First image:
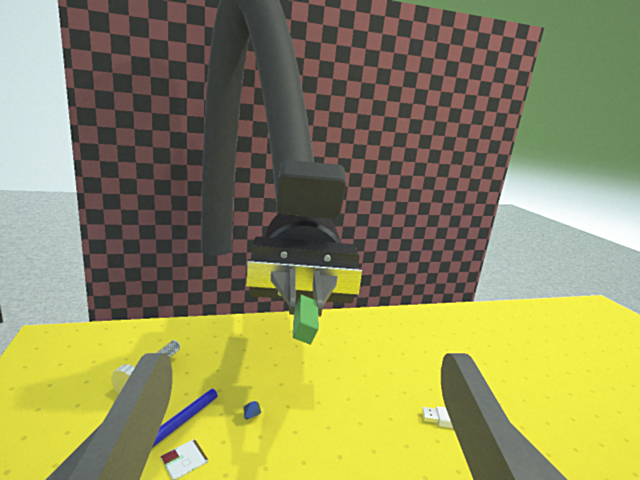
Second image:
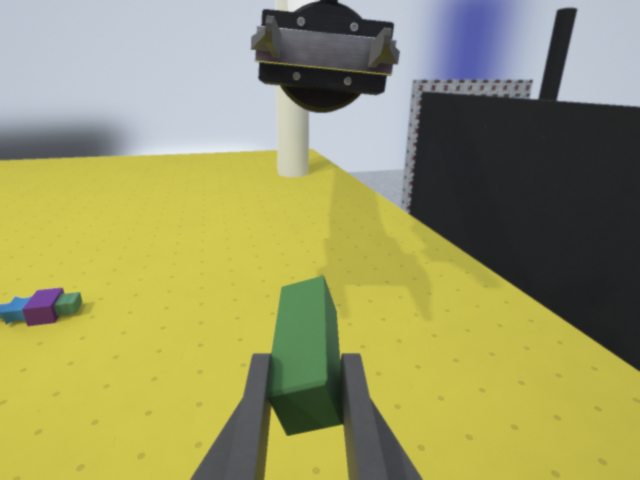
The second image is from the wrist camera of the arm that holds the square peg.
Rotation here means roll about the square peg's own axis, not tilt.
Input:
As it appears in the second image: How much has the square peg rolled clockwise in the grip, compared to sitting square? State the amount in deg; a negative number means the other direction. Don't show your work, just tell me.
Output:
-18
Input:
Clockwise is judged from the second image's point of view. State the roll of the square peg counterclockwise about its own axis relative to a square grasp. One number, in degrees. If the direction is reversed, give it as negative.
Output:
+18
